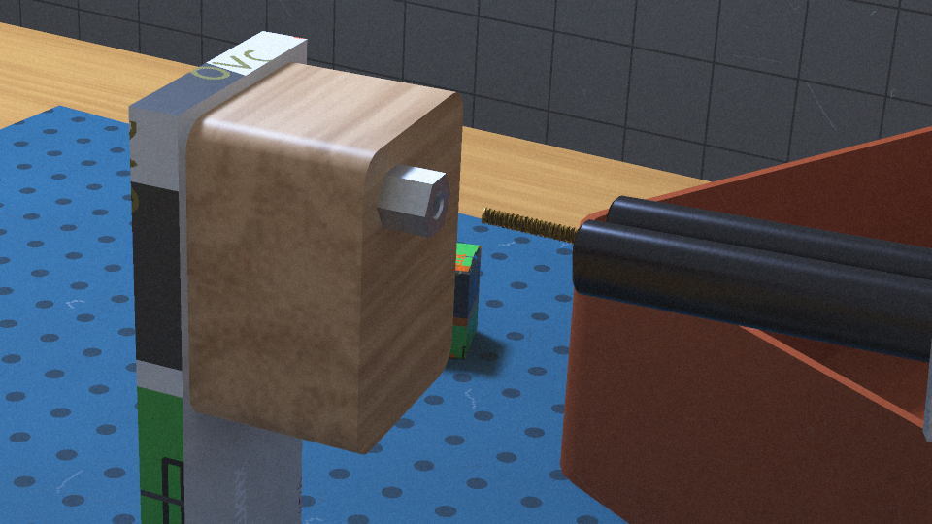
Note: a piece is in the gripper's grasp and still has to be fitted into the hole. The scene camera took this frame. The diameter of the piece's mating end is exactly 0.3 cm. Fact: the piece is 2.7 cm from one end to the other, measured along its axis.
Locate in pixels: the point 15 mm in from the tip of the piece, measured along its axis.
(568, 234)
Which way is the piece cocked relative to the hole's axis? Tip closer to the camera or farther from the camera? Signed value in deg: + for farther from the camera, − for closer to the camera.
-8
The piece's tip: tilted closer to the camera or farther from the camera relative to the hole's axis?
closer
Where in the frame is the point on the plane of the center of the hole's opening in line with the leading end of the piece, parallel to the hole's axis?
(438, 205)
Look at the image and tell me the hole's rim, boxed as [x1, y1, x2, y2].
[433, 193, 442, 217]
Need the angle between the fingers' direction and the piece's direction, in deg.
15 degrees
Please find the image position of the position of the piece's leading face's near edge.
(481, 214)
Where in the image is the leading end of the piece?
(483, 215)
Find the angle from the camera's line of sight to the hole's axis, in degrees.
70 degrees
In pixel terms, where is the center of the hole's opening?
(438, 205)
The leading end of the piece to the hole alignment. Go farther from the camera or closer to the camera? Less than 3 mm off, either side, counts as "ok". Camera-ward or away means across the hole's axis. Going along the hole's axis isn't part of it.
ok
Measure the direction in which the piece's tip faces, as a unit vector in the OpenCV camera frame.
[-0.96, -0.22, 0.19]
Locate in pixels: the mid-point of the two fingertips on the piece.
(598, 243)
